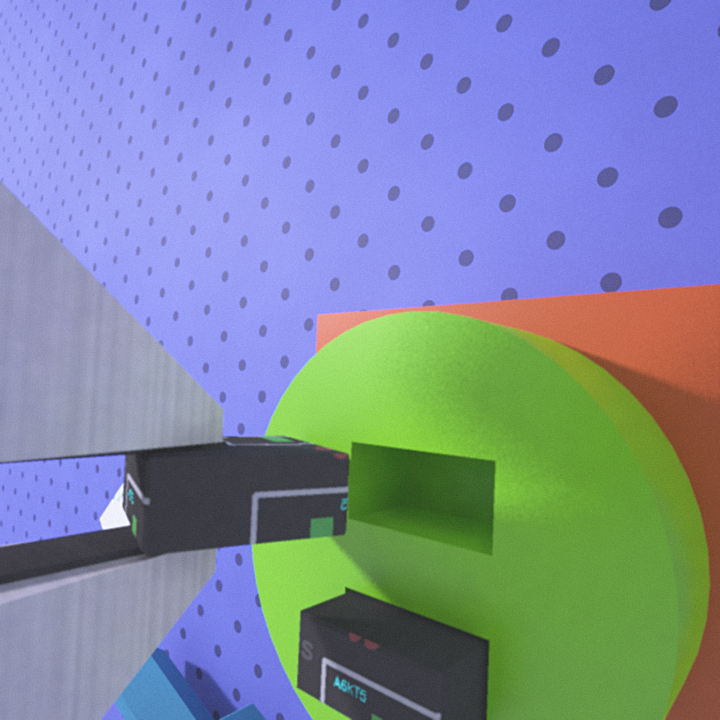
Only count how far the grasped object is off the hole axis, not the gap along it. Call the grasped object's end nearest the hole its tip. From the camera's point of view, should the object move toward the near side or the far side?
Toward the near side.
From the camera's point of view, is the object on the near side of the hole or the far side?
The far side.
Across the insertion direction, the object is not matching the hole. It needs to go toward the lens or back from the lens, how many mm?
Toward the lens, 11 mm.
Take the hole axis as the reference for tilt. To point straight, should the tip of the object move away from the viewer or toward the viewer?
away
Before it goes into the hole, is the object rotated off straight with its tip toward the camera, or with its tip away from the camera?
It's rotated with its tip toward the camera.
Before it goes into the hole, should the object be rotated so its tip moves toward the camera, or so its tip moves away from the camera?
It should be rotated so its tip moves away from the camera.
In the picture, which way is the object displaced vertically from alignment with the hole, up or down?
Up
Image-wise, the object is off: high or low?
High
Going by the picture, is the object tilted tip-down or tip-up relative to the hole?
tip-down
